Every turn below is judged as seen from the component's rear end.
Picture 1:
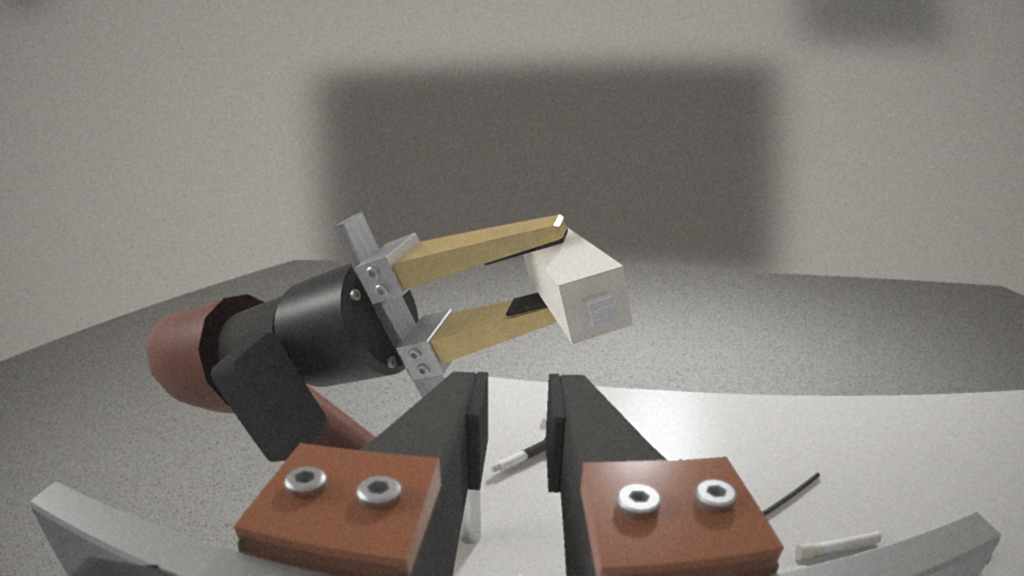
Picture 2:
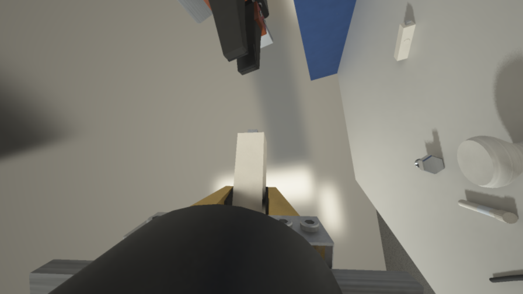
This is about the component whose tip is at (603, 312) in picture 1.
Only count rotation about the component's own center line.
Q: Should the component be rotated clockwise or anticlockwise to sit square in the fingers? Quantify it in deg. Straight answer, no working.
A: 7° clockwise
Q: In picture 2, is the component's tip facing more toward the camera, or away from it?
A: Away
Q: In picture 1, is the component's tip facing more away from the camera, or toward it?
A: Toward
